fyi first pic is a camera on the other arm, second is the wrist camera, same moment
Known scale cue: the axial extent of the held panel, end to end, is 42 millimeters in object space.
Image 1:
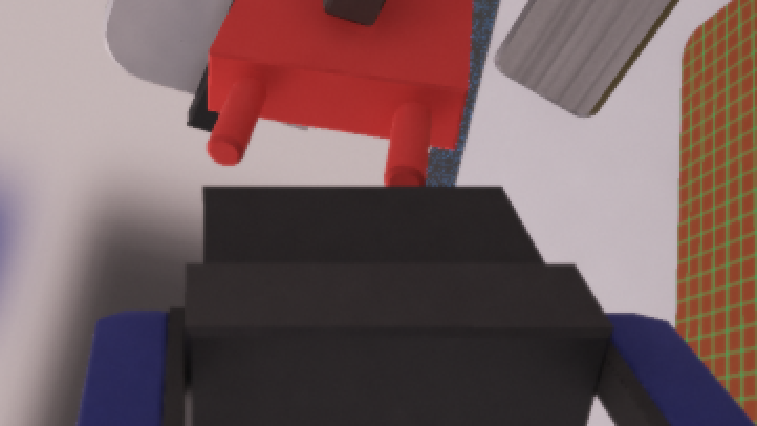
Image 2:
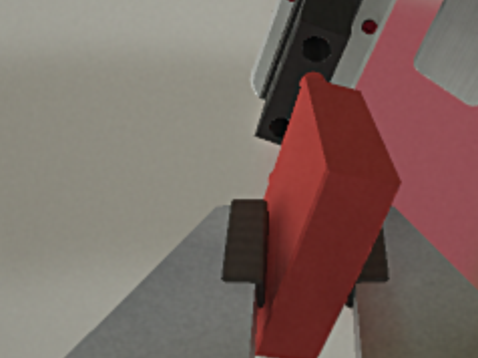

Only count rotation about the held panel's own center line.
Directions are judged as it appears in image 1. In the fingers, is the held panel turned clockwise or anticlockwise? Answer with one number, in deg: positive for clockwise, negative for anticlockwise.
-17.7
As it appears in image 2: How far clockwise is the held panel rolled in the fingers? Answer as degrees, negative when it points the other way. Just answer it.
17.7
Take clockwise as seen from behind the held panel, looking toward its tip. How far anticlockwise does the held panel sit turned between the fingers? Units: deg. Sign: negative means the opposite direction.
-17.7
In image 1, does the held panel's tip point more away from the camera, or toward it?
toward
